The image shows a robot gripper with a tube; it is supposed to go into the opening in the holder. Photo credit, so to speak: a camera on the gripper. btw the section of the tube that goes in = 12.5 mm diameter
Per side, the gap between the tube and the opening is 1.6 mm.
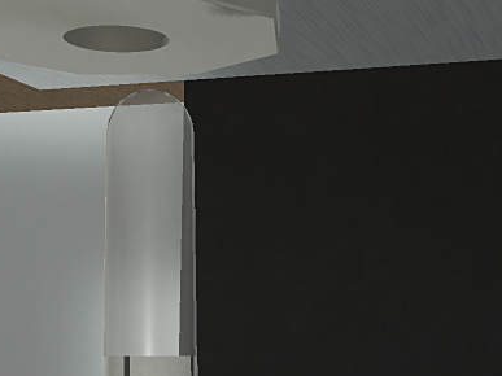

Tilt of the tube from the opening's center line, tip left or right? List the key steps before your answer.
Tip at (149, 91)
30 mm back along its center line: (150, 305)
If it were straight, that would be at (143, 306)
The difference has a component of 6.2 px right
At about 7.33 px/mm, that's 6.2 / 7.33 = 0.8 mm
Its back end leans asin(0.8 / 30) = 2° that way, so its tip points left
Answer: left
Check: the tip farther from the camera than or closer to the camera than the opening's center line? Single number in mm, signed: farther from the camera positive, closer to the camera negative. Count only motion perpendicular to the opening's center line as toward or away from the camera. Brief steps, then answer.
Tip at (149, 91), opening at (116, 39)
Gap along the axis ≈ 8.2 mm
Pushed straight in, it lands at (151, 37)
Its miss has a component of 3.6 px closer to the camera
Scale that way ≈ 1.72 px/mm
Offset = 3.6 / 1.72 = 2.1 mm
Answer: -2.1
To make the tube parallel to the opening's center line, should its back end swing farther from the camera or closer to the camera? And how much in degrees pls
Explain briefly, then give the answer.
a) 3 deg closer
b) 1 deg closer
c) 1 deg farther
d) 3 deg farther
If it were straight, the tube would be seen about 78° from end-on
It's seen about 75° from end-on
Its back end leans 78 - 75 = 3° closer to the camera, so its tip points farther from the camera
Answer: d
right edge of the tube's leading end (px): (158, 91)
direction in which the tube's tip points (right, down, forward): [0.00, -0.96, 0.29]
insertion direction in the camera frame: [0.03, -0.97, 0.24]
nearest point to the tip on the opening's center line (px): (114, 93)
